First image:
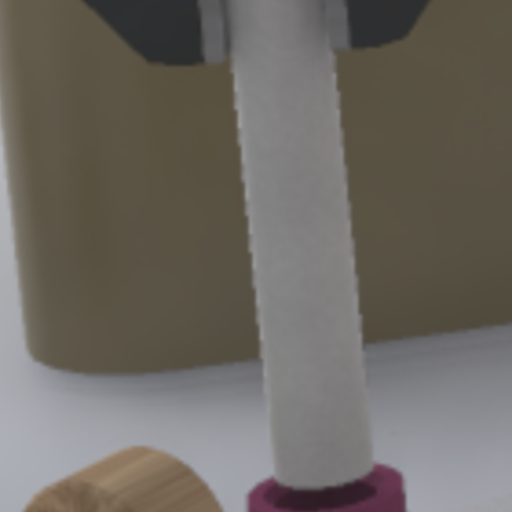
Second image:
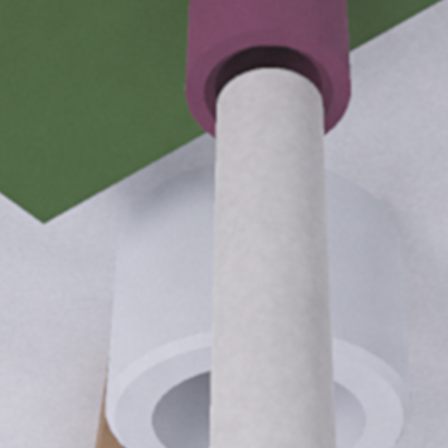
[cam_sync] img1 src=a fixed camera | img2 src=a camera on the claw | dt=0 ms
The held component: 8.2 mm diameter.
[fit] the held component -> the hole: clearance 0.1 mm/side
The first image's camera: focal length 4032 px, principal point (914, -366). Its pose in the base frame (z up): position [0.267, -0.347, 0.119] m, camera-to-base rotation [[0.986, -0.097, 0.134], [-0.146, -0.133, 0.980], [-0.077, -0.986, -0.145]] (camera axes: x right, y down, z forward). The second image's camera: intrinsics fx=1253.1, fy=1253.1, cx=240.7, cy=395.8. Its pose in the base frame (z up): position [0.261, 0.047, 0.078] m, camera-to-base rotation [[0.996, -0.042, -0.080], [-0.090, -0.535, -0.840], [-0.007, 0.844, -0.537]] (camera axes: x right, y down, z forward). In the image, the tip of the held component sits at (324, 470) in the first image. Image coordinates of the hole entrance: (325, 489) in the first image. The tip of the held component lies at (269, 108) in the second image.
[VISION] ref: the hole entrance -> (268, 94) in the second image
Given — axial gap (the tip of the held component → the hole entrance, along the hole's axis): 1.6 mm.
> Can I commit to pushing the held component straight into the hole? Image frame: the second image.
Yes. It's lined up and straight, so push it straight in.
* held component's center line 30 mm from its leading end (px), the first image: (288, 117)
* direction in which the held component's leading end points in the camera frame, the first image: [0.07, 0.99, 0.15]
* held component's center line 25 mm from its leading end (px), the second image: (272, 379)
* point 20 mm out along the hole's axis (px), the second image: (269, 299)
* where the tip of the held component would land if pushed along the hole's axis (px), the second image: (269, 93)
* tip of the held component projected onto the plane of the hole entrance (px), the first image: (326, 488)

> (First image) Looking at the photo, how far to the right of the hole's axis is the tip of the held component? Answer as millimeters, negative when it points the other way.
0.1

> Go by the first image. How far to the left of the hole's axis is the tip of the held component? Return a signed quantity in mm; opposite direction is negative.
-0.1
